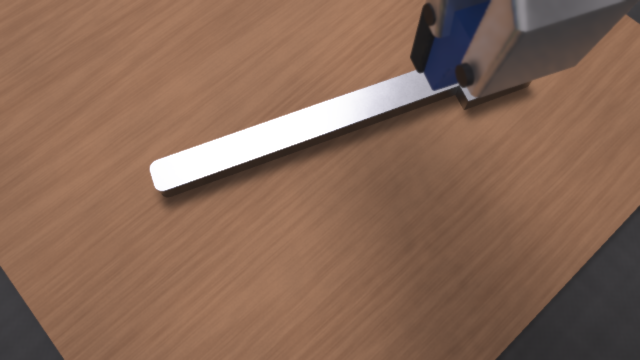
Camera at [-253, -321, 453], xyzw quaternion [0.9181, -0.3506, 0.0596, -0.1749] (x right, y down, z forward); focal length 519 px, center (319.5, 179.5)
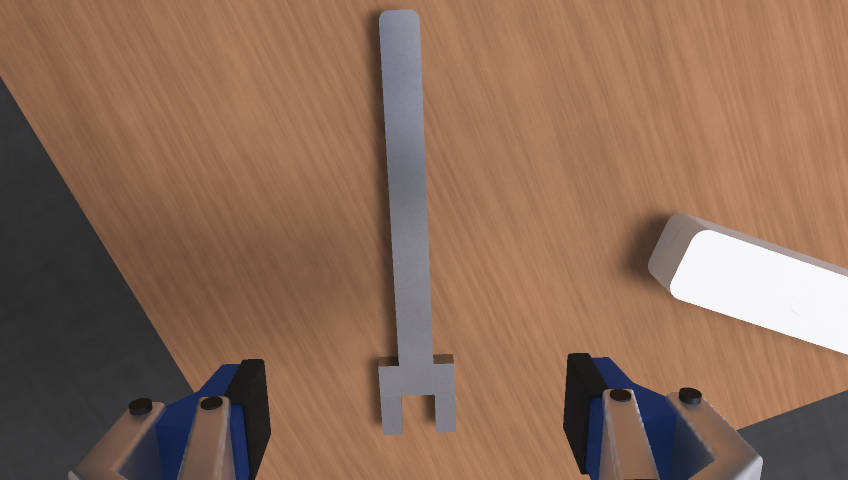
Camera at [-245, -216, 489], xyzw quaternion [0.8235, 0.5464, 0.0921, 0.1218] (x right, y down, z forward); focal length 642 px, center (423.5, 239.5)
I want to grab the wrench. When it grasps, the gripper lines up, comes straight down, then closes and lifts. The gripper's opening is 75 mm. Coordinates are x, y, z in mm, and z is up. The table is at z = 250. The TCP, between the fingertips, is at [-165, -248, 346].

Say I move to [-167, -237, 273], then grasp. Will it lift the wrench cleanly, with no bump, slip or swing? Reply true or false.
false
